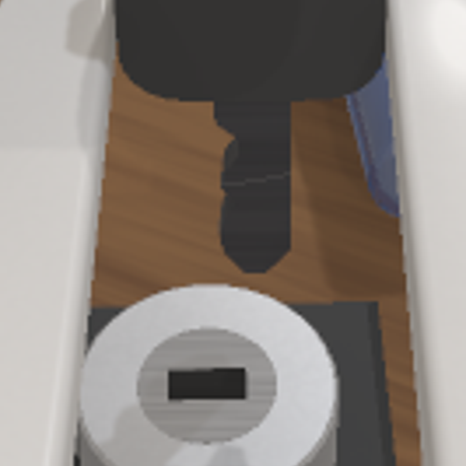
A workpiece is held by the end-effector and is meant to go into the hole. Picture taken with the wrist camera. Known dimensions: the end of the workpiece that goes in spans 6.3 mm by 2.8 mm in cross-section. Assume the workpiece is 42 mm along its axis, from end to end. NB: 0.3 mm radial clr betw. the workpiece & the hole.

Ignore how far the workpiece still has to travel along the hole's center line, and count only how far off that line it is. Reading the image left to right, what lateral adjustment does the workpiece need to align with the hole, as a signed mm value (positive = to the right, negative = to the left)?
-4 mm

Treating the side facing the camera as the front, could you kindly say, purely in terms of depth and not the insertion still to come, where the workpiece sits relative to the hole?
Behind it
